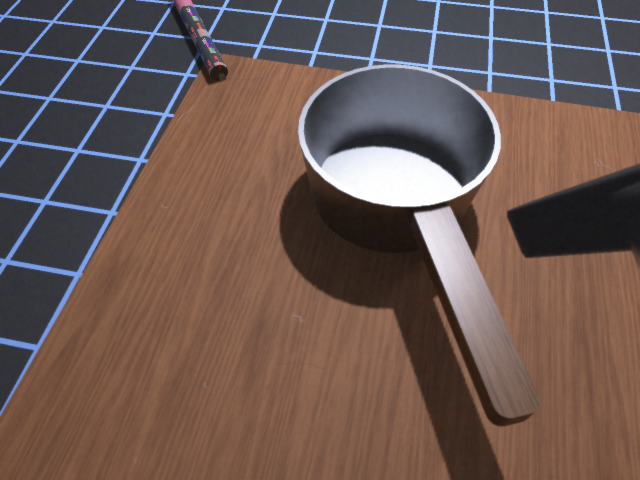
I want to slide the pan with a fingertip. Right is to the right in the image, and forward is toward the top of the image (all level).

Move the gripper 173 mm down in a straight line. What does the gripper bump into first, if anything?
The pan
